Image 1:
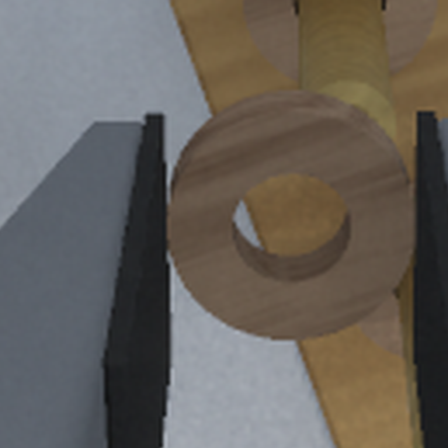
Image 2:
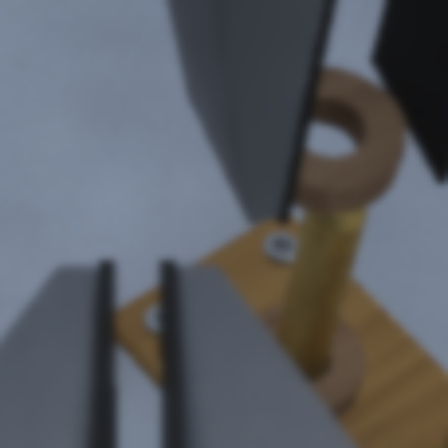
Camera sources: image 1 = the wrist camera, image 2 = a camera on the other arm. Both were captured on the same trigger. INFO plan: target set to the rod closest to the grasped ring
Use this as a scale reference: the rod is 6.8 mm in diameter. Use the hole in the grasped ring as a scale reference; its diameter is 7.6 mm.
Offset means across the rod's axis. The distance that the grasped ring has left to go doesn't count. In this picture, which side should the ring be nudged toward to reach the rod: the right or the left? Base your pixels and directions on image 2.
It should be nudged toward the right.

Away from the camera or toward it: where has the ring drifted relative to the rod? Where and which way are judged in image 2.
Toward it
